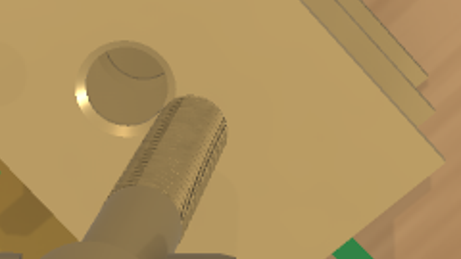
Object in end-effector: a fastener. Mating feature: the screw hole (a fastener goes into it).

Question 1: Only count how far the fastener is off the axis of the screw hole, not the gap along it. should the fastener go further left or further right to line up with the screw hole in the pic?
further left
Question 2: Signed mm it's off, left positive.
-8.3 mm
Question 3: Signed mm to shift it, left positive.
8.3 mm
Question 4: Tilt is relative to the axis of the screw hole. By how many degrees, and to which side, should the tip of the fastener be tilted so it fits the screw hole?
5° to the left
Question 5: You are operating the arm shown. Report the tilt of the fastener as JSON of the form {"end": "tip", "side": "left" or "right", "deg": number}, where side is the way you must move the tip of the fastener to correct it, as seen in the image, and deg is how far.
{"end": "tip", "side": "left", "deg": 5}
